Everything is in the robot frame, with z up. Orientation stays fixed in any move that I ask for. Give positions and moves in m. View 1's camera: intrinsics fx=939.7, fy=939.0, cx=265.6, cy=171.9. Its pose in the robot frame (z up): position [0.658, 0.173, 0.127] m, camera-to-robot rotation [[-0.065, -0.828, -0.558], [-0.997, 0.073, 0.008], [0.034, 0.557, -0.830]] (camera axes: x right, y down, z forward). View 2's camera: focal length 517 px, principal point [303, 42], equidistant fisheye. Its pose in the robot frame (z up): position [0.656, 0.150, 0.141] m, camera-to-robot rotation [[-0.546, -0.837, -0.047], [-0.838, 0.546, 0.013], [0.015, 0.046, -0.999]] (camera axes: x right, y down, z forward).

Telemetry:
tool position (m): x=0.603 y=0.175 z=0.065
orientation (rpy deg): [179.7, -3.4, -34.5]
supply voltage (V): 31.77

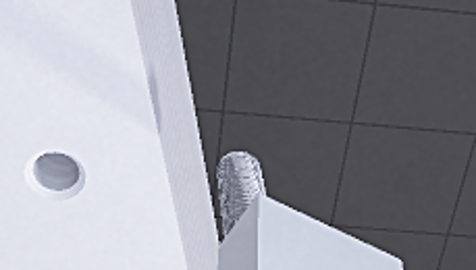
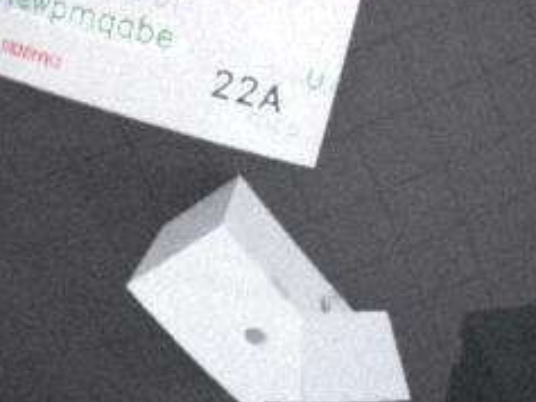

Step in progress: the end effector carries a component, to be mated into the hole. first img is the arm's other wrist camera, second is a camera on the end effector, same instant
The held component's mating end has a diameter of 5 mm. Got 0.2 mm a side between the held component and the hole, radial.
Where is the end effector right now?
x=0.603 y=0.175 z=0.065
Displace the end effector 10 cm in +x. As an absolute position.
x=0.703 y=0.175 z=0.065
